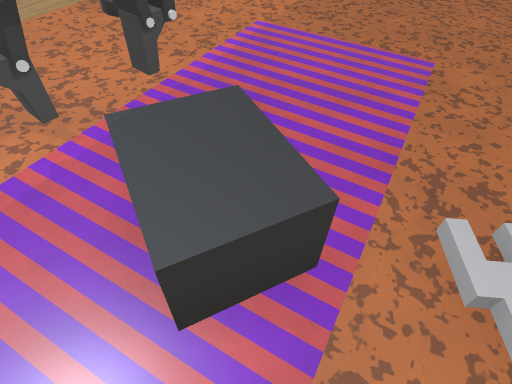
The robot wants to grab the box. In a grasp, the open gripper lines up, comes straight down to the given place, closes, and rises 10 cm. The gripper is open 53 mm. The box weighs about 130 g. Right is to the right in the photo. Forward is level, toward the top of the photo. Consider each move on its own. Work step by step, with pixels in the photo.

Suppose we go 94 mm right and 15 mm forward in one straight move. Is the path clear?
Path of the gripper's tip: (99, 89) to (277, 80)
Height above the table: 73 mm to 73 mm
Nothing is in the way.
Answer: Yes.

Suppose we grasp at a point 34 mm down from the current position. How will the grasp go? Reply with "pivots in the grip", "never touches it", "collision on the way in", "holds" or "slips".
Open fingertips: (77, 163) and (152, 121)
Their height above the table: 39 mm
Way in: clear.
The fingers overlap it by 20 mm from their tips.
They meet a corner or a slope.
That's too steep for friction to hold.
Answer: slips
